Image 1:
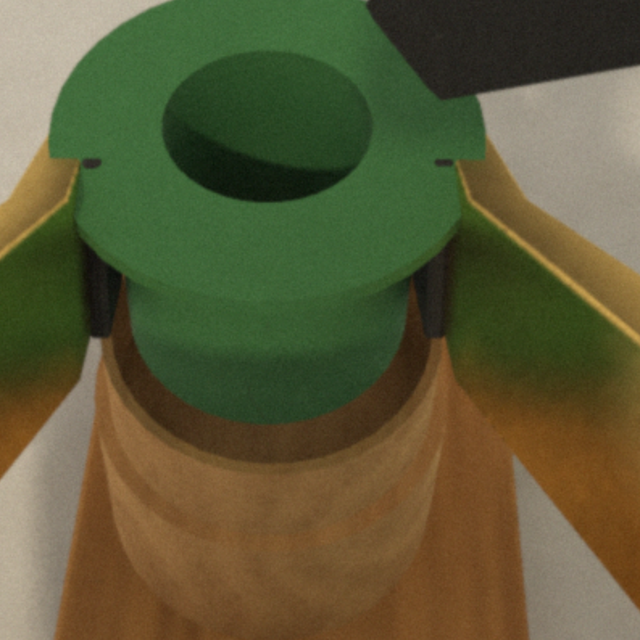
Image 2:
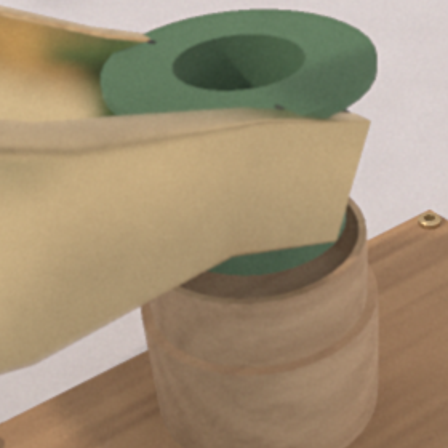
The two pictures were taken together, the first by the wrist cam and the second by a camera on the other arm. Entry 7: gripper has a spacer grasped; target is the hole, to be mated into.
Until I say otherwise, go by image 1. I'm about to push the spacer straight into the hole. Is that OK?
Yes. It's lined up and straight, so slide it straight in.
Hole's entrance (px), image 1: (271, 317)
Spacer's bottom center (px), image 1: (268, 301)
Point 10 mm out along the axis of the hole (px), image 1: (271, 266)
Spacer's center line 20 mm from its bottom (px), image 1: (267, 193)
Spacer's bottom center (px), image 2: (254, 219)
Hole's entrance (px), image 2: (252, 230)
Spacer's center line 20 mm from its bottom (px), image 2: (244, 122)
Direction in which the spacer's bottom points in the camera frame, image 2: [0.07, 0.82, 0.57]
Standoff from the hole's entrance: 1.9 mm
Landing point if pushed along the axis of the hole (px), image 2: (255, 227)
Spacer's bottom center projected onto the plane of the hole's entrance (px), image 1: (268, 310)
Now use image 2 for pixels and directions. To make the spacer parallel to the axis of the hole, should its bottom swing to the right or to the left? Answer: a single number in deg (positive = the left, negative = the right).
0.2
